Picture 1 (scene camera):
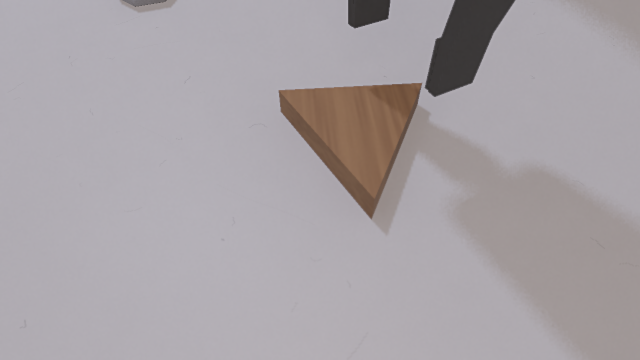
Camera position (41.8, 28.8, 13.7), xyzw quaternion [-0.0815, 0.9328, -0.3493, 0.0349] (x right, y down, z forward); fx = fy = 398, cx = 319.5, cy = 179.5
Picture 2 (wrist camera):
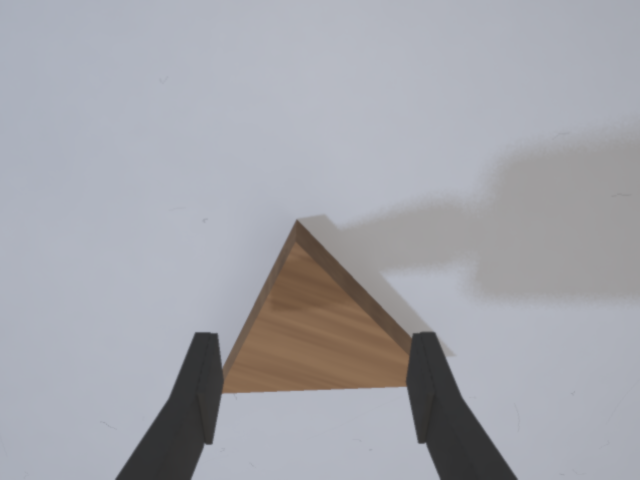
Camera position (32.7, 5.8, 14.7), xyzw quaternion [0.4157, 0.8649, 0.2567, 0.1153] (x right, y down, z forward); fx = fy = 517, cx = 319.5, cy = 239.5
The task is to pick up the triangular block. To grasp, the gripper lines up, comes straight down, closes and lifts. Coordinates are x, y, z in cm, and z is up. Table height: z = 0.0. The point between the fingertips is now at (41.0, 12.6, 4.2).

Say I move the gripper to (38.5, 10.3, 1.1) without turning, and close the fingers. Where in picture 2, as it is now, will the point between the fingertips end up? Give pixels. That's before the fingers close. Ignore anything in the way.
(308, 200)

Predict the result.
The fingers miss it, and close on air.

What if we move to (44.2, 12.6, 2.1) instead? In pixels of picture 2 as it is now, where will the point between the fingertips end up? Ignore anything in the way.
(257, 365)
